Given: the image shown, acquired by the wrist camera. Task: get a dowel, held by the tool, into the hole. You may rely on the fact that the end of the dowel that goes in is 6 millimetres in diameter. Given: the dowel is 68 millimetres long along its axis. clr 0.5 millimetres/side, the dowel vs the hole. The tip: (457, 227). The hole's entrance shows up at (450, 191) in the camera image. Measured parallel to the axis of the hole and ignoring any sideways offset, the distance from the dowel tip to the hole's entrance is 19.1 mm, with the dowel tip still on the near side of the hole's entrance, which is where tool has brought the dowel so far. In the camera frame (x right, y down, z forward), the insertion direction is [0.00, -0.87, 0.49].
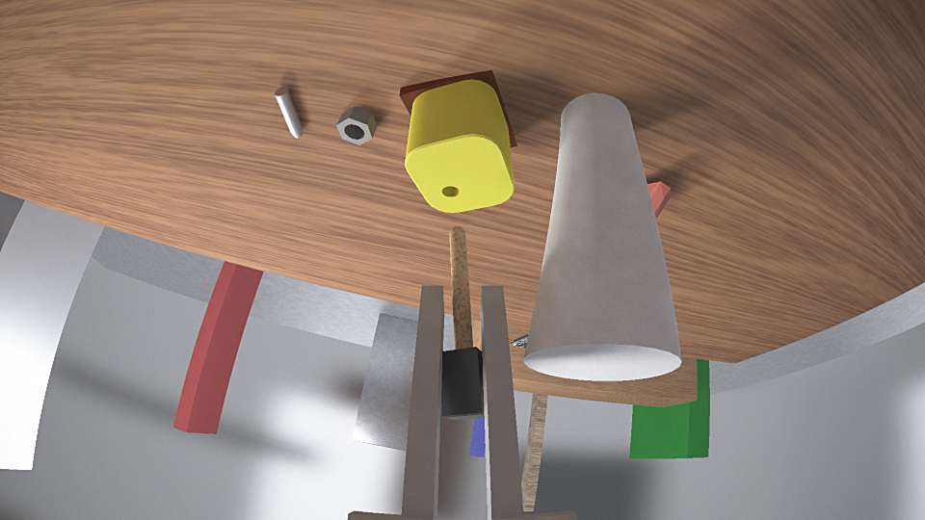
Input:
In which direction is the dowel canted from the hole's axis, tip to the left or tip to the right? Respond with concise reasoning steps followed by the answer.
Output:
Tip at (457, 227)
50 mm back along its center line: (464, 361)
If it were straight, that would be at (456, 360)
The difference has a component of 8.6 px to the right
At about 3.19 px/mm, that's 8.6 / 3.19 = 2.7 mm
Its rear end leans asin(2.7 / 50) = 3° that way, so its tip points to the left
Answer: left
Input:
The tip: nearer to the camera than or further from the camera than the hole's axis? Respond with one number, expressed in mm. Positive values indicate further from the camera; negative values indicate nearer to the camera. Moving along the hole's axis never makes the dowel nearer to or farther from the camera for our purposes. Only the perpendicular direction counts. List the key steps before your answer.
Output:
Tip at (457, 227), hole at (450, 191)
Gap along the axis ≈ 19.1 mm
Pushed straight in, it lands at (457, 187)
Its miss has a component of 4.1 px nearer to the camera
Scale that way ≈ 1.6 px/mm
Offset = 4.1 / 1.6 = 2.6 mm
Answer: -2.6
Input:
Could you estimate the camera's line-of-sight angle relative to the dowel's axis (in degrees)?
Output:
57
